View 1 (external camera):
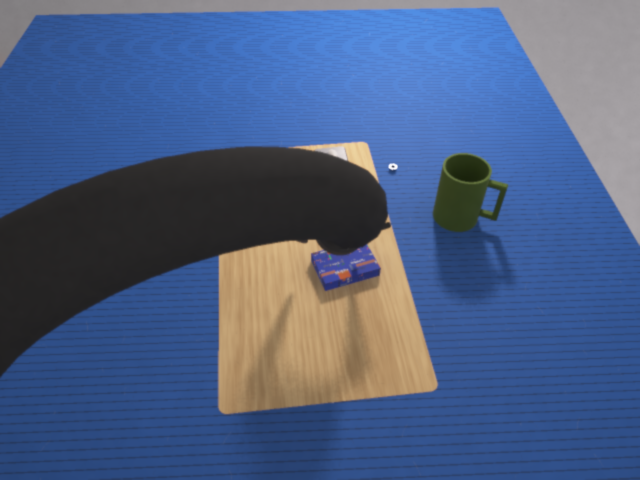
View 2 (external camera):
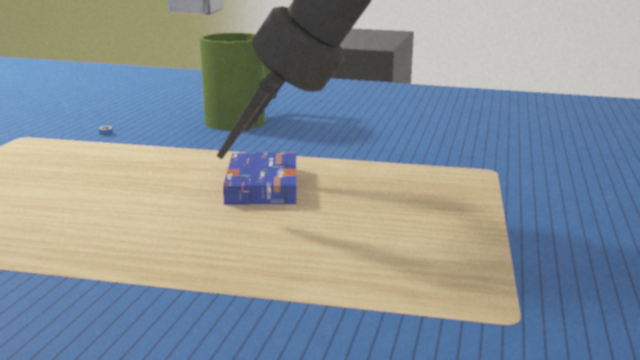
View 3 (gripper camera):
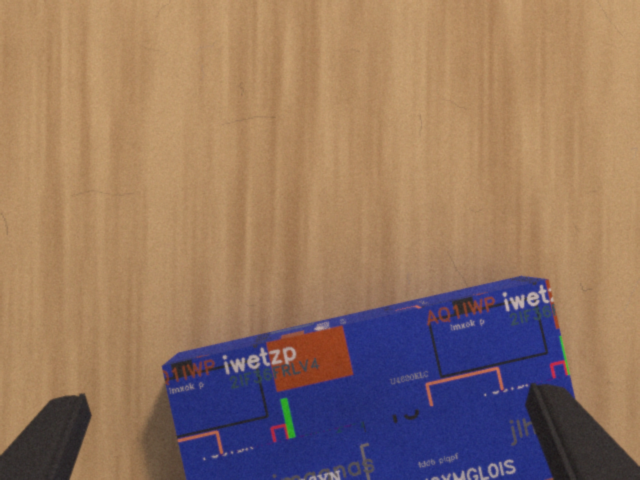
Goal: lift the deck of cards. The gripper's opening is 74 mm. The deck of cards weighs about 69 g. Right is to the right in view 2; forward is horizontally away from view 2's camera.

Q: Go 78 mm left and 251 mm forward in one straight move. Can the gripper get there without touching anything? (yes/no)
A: no
